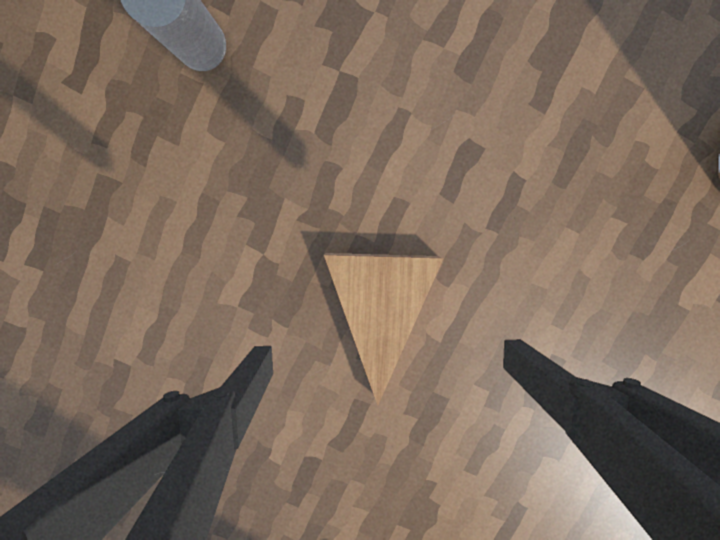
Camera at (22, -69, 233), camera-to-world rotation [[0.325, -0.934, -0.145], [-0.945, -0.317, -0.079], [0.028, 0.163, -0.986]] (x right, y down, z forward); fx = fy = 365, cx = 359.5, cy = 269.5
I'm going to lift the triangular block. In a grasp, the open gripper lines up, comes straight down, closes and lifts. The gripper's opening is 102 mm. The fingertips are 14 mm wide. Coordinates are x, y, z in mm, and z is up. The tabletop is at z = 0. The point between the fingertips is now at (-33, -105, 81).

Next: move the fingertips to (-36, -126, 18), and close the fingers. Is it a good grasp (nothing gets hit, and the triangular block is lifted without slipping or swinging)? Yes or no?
No

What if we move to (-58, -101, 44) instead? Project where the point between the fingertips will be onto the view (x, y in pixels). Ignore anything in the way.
(358, 369)

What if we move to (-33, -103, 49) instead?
(378, 331)

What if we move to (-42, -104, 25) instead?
(372, 332)
